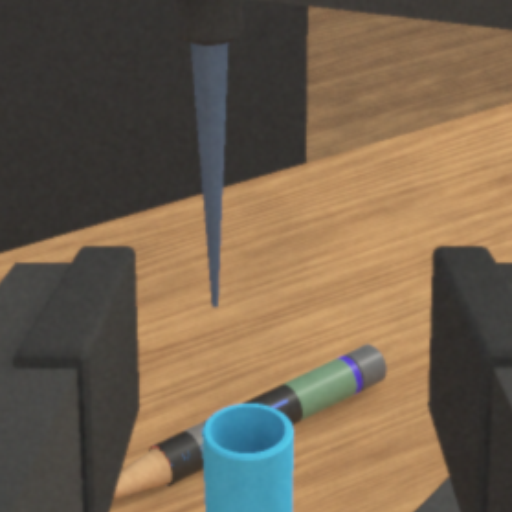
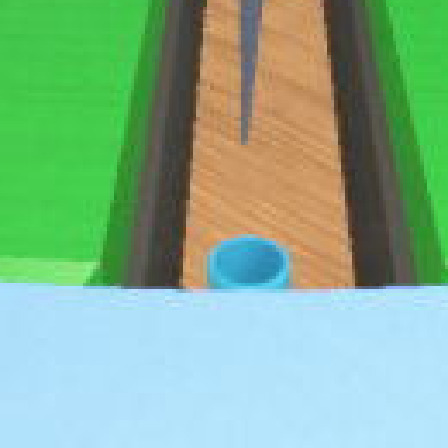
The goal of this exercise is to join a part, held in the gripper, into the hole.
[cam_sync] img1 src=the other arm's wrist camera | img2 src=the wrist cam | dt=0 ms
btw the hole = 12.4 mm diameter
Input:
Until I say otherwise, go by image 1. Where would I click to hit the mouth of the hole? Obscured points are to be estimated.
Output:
x=247, y=429
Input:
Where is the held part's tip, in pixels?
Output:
x=215, y=305
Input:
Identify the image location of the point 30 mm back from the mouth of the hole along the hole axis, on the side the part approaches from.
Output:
x=245, y=274
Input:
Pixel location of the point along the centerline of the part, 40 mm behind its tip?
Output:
x=209, y=61
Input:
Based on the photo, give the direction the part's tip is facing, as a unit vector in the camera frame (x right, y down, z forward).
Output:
[-0.01, 0.85, 0.53]
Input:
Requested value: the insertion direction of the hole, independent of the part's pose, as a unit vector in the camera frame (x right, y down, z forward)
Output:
[-0.01, 0.83, 0.56]
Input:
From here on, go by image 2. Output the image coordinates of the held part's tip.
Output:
x=244, y=141
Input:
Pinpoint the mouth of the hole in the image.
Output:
x=249, y=261
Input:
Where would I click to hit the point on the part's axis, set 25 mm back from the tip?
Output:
x=250, y=15
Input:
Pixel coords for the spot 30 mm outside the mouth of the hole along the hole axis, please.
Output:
x=249, y=128
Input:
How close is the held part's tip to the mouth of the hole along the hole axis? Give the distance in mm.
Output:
23.9 mm
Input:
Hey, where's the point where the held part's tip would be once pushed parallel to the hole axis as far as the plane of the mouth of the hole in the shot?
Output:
x=244, y=244
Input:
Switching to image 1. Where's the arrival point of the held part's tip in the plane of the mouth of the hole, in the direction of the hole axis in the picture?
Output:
x=218, y=427
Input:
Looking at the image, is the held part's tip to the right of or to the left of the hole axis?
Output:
left
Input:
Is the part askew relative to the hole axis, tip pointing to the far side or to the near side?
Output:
near side
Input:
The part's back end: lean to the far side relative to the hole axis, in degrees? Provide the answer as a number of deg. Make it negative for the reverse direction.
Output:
2
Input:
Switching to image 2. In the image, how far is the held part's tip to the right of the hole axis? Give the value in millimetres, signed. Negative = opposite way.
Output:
-0.8
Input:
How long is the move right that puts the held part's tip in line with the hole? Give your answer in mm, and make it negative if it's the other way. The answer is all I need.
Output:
0.8
